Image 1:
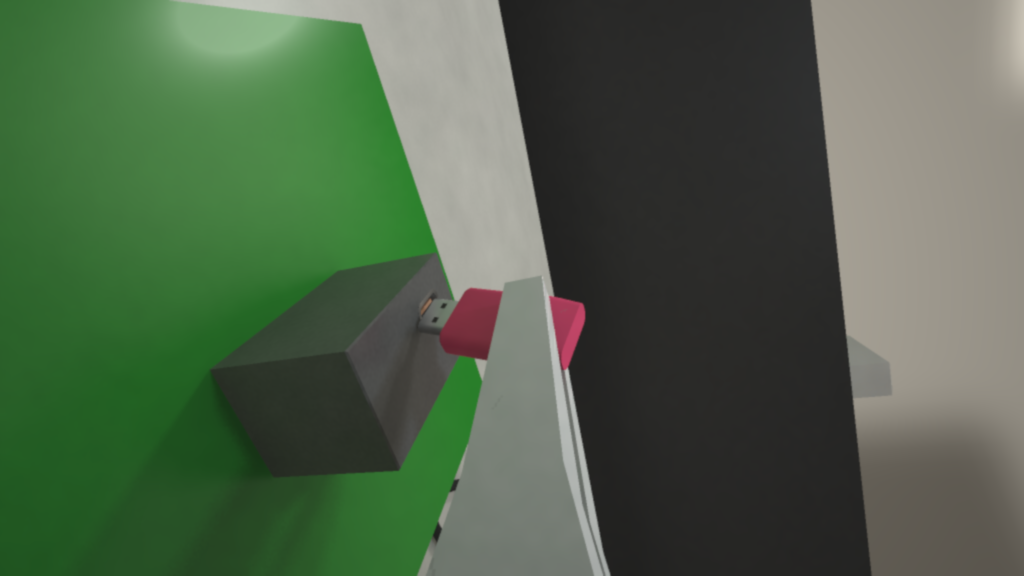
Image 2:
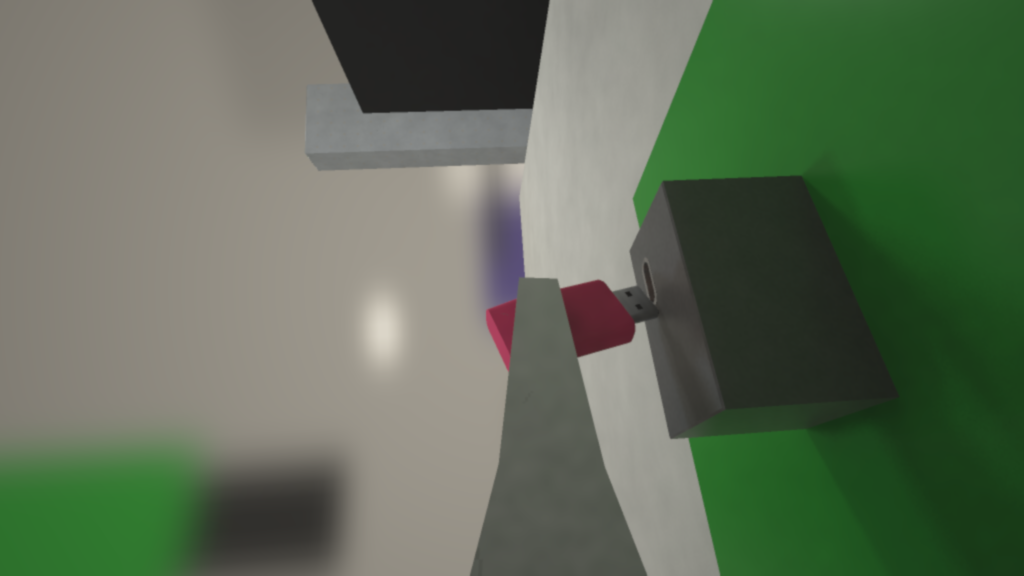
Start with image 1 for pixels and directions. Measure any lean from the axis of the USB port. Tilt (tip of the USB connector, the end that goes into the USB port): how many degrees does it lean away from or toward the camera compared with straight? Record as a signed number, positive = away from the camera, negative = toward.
10.2°

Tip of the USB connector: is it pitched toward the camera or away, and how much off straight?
Away, 10.2°

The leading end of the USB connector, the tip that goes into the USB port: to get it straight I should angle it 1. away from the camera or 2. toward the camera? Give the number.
2

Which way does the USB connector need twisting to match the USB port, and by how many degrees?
Clockwise, 19.6°

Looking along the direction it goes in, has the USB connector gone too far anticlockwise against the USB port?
Yes

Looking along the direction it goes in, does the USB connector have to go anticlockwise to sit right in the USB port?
No

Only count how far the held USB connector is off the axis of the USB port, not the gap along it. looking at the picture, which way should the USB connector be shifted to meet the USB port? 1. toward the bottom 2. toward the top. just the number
2

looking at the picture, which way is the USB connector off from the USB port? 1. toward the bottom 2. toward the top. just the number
1

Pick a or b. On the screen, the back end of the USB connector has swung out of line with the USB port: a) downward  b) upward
a

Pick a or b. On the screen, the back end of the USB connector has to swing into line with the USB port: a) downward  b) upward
b

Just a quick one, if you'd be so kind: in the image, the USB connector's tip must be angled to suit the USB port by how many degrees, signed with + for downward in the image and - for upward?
+13.6°

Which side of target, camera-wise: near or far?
Near.

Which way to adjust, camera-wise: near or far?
Far.

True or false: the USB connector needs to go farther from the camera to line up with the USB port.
True
